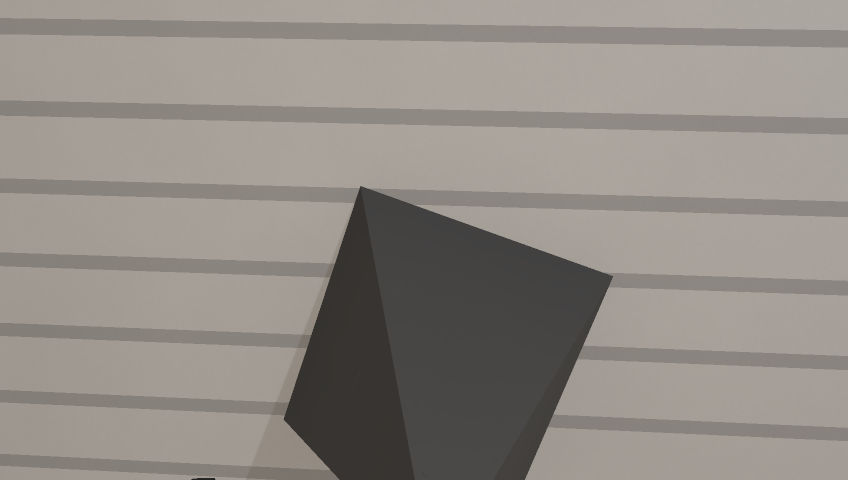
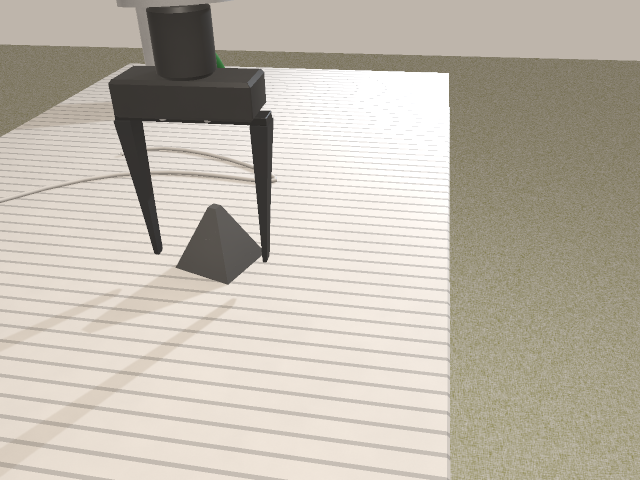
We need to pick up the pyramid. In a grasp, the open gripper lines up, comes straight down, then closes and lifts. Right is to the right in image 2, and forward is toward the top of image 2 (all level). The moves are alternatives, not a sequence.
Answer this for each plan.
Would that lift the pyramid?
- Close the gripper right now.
No
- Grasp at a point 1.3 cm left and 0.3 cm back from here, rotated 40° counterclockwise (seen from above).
No
